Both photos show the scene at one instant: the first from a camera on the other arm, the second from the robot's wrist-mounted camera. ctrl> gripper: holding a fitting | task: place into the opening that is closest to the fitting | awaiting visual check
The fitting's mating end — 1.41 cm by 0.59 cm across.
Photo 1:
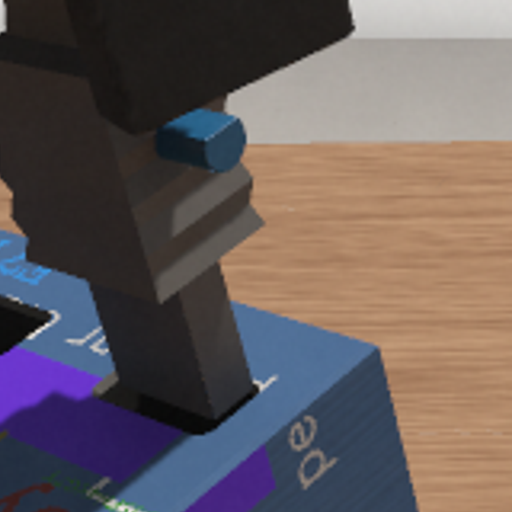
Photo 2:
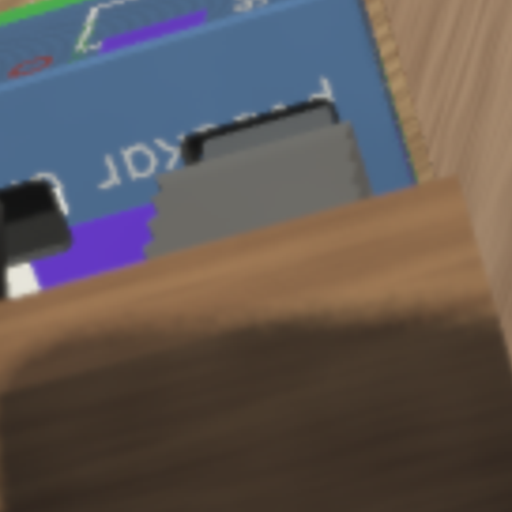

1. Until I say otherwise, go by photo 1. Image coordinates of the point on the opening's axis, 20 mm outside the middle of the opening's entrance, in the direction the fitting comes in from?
(123, 224)
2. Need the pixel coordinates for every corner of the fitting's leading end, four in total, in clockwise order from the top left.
(123, 386), (160, 357), (251, 389), (214, 420)
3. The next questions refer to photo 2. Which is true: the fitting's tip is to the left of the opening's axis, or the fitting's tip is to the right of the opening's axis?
Right
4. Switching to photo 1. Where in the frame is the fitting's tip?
(186, 388)
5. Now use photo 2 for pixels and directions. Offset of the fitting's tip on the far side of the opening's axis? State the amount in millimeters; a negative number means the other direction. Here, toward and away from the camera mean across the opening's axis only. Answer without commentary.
-1
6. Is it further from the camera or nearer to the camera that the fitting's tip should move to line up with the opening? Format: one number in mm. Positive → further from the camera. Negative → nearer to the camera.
1
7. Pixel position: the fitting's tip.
(274, 146)
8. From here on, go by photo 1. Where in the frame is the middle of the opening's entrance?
(173, 390)
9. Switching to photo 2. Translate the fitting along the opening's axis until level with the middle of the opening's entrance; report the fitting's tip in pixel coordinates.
(274, 145)
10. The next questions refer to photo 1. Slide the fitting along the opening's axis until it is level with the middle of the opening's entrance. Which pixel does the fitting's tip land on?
(186, 389)
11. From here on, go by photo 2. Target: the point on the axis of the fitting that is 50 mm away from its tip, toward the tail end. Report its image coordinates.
(276, 398)
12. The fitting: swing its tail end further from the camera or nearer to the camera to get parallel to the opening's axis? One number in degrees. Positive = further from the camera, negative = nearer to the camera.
0
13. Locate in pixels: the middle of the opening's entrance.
(265, 154)
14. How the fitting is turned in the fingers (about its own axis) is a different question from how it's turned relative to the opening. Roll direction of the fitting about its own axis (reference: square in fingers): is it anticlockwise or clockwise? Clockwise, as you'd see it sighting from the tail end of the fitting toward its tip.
Anticlockwise
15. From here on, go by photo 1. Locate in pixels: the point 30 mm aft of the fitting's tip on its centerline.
(110, 132)
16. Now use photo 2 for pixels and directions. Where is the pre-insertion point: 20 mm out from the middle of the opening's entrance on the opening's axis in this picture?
(265, 236)
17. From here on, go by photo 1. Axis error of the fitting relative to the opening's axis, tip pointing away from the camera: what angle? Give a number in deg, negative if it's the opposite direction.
0
